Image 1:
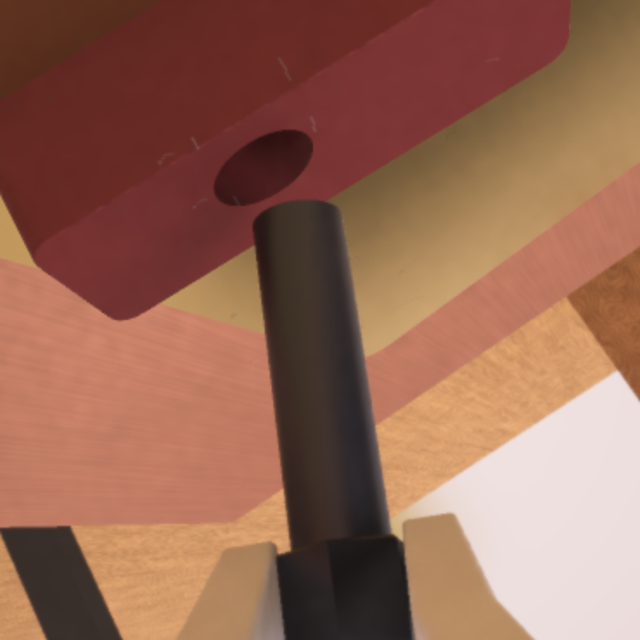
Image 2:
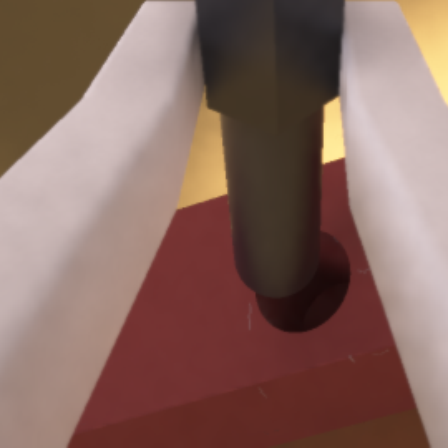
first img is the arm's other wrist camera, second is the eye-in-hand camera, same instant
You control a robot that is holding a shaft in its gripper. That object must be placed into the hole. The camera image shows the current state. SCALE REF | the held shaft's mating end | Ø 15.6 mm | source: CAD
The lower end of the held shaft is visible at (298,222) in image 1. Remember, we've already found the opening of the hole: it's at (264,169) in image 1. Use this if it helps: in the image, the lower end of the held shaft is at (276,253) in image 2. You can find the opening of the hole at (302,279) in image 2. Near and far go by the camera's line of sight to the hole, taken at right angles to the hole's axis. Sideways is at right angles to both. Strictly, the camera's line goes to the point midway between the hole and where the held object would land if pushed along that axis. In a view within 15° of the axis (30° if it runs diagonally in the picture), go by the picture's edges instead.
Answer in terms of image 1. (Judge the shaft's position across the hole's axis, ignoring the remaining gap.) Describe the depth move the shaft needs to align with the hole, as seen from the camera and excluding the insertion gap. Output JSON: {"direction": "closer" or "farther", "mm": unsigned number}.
{"direction": "farther", "mm": 1.0}

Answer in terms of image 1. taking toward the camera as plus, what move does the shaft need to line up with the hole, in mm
-1.0 mm

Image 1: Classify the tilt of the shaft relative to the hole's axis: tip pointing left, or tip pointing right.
Right

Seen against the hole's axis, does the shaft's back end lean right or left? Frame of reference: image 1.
Left
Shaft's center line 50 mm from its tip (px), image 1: (337,510)
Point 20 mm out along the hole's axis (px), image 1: (318,258)
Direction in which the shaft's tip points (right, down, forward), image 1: [-0.14, -0.93, 0.33]
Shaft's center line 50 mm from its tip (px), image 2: (271,95)
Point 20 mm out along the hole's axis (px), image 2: (261,230)
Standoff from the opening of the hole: 12.8 mm
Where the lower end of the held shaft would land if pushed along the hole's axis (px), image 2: (302,284)
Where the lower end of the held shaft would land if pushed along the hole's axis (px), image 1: (263,166)

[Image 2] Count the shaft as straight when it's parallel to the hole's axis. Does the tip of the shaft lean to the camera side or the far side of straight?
It leans to the far side, by 14°.
